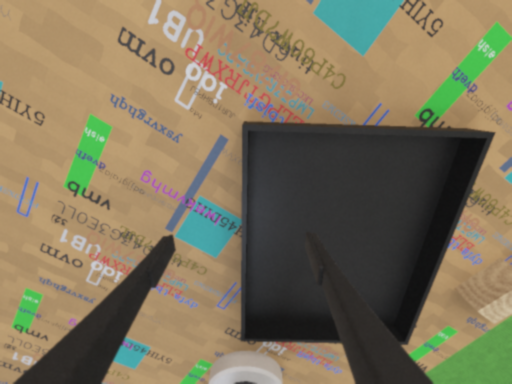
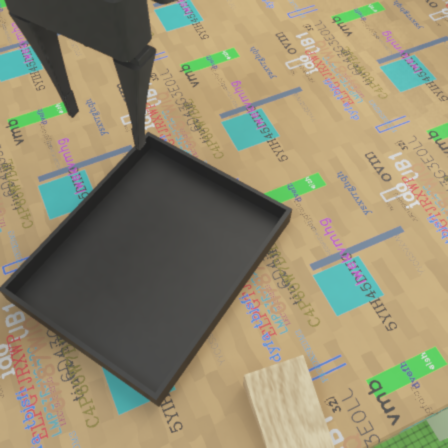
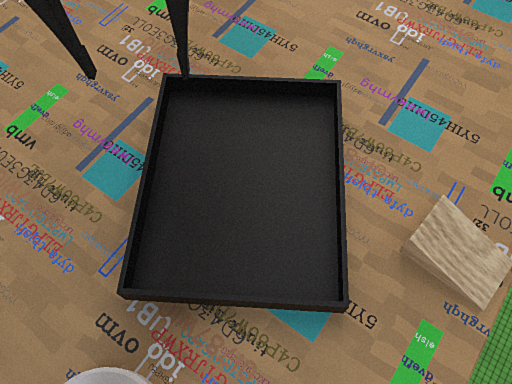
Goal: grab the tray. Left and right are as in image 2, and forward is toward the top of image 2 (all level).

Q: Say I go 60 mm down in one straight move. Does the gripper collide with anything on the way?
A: No.
